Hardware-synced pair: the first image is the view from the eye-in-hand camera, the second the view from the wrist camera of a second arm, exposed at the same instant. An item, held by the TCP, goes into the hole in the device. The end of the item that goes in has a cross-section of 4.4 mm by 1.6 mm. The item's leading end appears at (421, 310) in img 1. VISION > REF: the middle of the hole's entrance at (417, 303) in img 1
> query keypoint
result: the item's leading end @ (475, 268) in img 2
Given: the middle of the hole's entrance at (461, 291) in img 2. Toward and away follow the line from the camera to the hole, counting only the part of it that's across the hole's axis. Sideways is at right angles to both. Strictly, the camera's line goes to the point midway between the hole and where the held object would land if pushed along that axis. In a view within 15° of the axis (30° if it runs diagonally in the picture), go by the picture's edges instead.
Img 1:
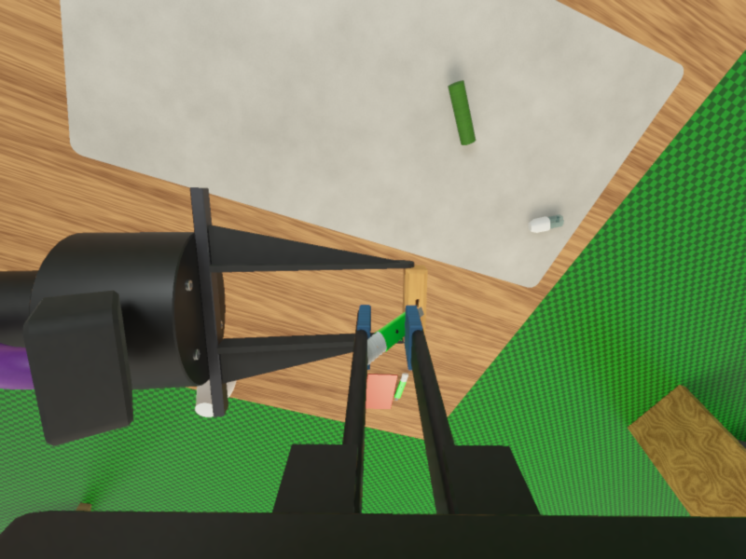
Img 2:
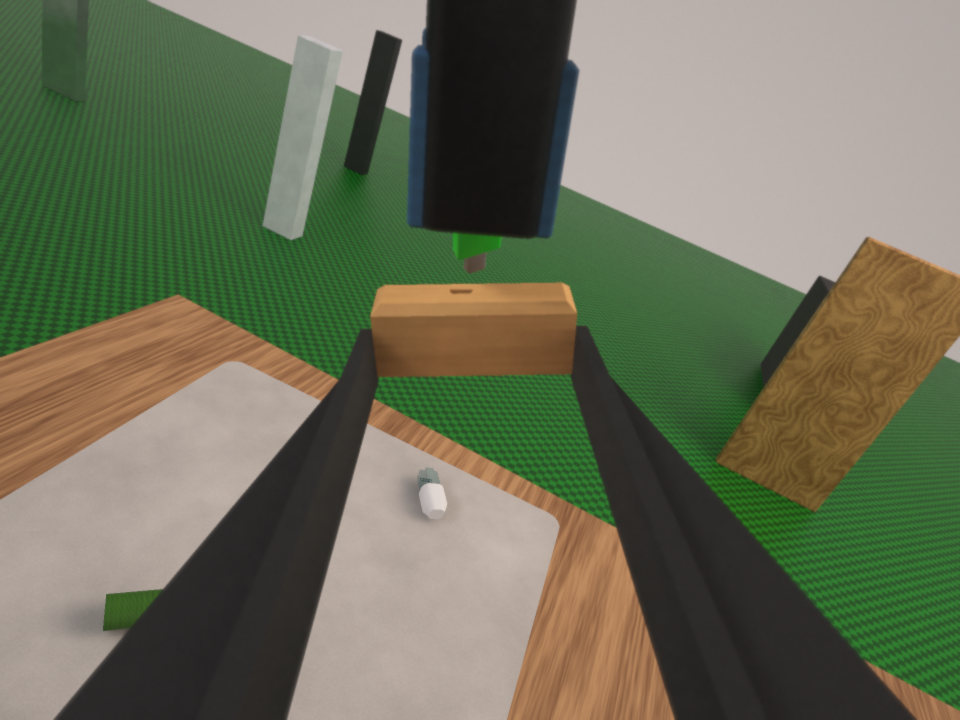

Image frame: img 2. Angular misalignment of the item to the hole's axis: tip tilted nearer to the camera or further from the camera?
Further
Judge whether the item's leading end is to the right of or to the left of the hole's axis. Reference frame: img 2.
Right
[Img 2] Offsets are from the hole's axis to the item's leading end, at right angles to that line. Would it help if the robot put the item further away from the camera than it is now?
No
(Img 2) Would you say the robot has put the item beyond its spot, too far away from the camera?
Yes
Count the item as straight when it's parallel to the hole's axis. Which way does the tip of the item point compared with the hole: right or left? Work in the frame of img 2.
Left
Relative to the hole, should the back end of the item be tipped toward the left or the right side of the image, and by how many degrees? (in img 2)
Toward the left side, 2 degrees
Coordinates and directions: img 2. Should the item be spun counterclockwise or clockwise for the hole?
Clockwise
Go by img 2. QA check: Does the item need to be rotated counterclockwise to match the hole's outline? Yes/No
No
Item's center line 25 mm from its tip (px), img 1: (399, 327)
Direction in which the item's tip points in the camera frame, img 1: [0.51, -0.23, 0.83]
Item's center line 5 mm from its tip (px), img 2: (476, 253)
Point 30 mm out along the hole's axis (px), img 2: (456, 135)
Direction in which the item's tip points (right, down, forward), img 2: [-0.05, 0.44, 0.90]
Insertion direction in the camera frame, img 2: [0.01, 0.83, 0.56]
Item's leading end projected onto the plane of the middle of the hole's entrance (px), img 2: (475, 286)
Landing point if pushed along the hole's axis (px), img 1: (420, 308)
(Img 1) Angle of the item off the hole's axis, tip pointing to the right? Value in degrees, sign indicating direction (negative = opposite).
+29
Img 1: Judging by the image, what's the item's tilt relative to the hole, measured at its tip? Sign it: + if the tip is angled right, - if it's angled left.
29°
